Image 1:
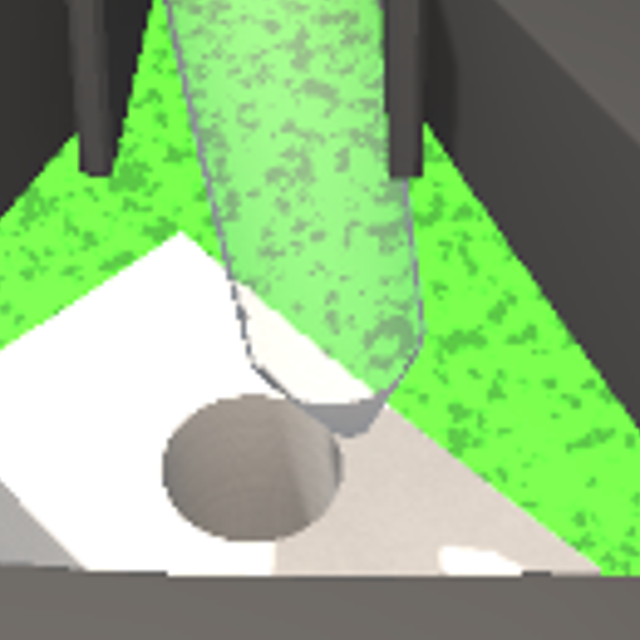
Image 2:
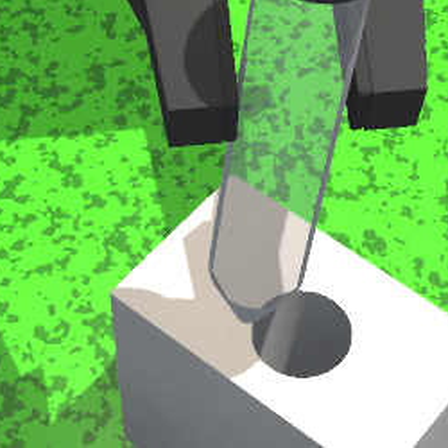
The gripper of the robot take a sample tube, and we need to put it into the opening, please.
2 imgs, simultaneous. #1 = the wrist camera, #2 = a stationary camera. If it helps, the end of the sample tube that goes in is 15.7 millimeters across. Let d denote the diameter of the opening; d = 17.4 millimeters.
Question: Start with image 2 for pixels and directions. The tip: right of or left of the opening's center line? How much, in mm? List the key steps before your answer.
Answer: Tip at (247, 313), opening at (302, 333)
Gap along the axis ≈ 8.3 mm
Pushed straight in, it lands at (247, 340)
Its miss has a component of 54.2 px left
Scale that way ≈ 5.83 px/mm
Offset = 54.2 / 5.83 = 9.3 mm
Answer: left, 9.3 mm

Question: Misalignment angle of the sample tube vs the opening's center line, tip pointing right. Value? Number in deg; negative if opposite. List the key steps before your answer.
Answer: Tip at (247, 313)
50 mm back along its center line: (283, 129)
If it were straight, that would be at (247, 122)
The difference has a component of 36.6 px right
At about 6.85 px/mm, that's 36.6 / 6.85 = 5.3 mm
Its top leans asin(5.3 / 50) = 6° that way, so its tip points left
Answer: -6

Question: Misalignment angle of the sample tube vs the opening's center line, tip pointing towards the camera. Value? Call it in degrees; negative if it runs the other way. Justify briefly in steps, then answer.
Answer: If it were straight, the sample tube would be seen about 33° from end-on
It's seen about 32° from end-on
Its top leans 33 - 32 = 1° closer to the camera, so its tip points farther from the camera
Answer: -1

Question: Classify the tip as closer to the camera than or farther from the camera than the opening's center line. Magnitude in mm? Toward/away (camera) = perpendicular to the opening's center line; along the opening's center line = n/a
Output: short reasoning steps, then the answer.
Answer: Image 2: tip at (247, 313), opening at (302, 333)
Image 1: tip at (350, 420), opening at (251, 466)
Let g be the gap along the axis, d the offset away from image 2's camera, and s the offset to the right in image 2
s ≈ -9.3 mm
In image 2 it looks 2.9 mm out along the axis: 0.54 g + 0.84 d + 0.03 s = 2.9
In image 1 it looks 3.7 mm out along the axis: 0.51 g - 0.84 d + 0.2 s = 3.7
Solving: g = 8.3 mm, d = -1.6 mm
Answer: closer, 1.6 mm

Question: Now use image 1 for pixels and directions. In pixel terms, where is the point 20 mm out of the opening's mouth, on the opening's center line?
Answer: (242, 353)

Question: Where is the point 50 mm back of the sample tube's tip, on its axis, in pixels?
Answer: (281, 36)

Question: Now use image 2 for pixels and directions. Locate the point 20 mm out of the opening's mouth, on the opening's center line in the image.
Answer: (304, 265)

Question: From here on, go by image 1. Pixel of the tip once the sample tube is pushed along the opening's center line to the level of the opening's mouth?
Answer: (350, 464)
